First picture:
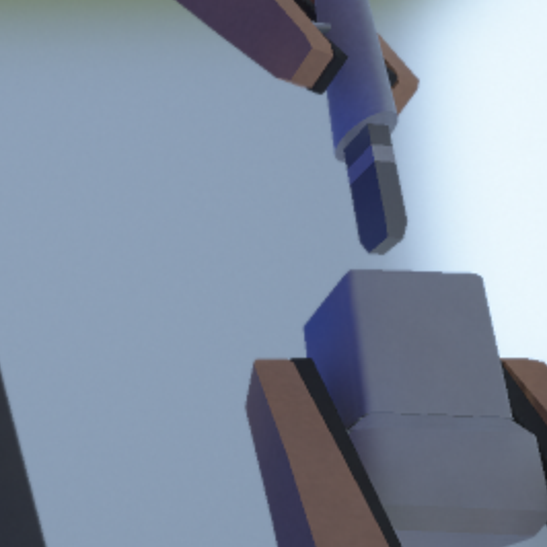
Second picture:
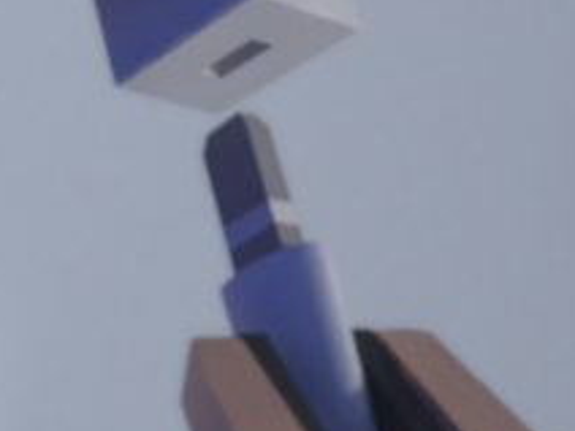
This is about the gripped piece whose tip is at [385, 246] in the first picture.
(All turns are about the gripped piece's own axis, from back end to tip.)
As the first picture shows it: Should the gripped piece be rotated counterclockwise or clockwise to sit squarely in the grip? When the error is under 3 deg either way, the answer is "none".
Clockwise
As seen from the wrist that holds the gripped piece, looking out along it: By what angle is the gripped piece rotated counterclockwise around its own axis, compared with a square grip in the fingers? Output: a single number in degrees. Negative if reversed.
-21.3
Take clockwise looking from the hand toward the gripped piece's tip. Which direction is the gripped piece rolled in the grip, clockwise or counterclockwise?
Clockwise
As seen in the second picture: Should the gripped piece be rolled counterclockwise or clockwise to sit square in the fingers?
Counterclockwise
